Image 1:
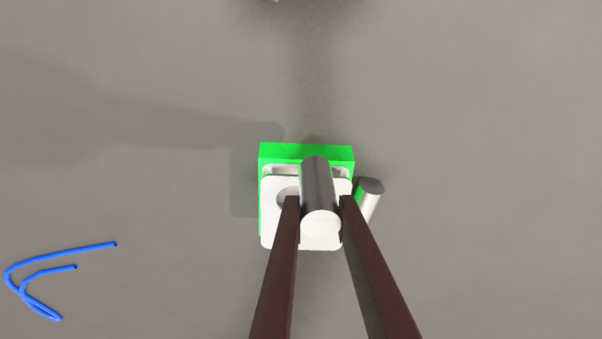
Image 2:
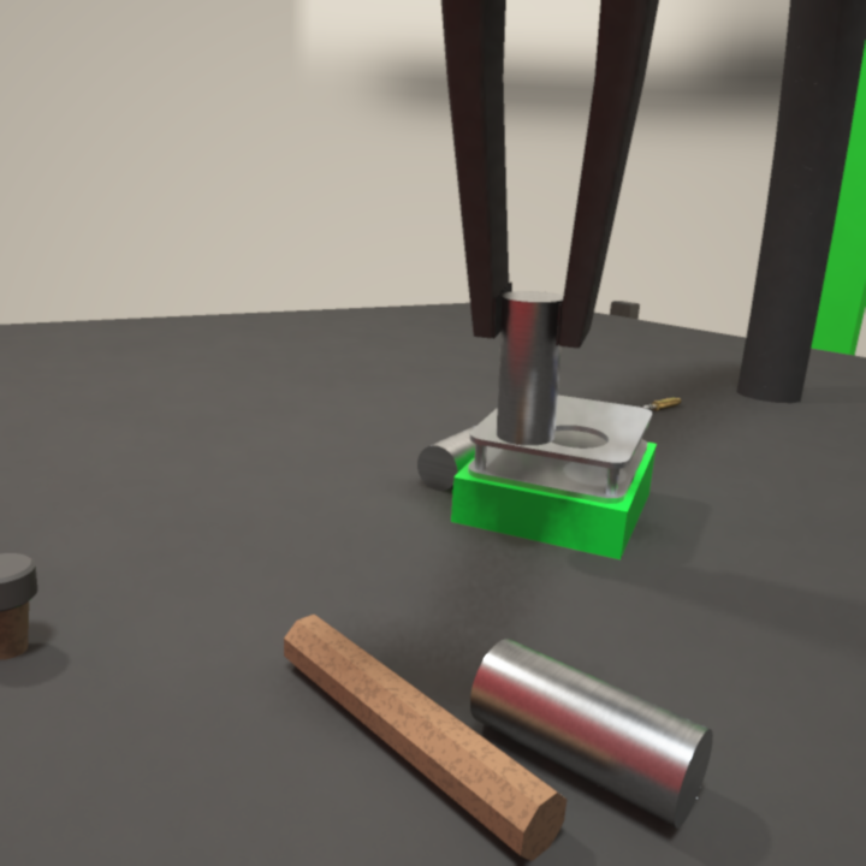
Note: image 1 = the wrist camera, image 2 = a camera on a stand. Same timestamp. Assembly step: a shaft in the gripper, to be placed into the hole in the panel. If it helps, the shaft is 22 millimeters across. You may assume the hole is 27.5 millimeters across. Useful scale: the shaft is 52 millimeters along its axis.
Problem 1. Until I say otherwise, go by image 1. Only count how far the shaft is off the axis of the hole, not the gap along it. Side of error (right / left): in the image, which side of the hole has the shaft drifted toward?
Right

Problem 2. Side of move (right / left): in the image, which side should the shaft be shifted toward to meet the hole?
Left

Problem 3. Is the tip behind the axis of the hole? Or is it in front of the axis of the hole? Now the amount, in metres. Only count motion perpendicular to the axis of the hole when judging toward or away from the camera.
0.034 m in front

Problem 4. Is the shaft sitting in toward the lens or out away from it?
in

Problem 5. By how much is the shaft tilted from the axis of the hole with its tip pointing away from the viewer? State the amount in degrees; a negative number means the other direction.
0
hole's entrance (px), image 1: (294, 200)
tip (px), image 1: (314, 169)
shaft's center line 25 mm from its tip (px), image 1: (317, 193)
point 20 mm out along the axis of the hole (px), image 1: (294, 219)
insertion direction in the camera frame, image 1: [-0.01, -0.57, 0.82]
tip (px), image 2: (525, 435)
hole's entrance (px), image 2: (575, 436)
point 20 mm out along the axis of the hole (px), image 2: (580, 390)
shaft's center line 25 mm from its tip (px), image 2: (529, 371)
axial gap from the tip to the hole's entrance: 0.010 m
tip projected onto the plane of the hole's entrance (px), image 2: (523, 460)
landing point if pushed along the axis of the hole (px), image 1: (313, 161)

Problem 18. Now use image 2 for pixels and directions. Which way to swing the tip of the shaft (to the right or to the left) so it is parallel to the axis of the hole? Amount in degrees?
1° left
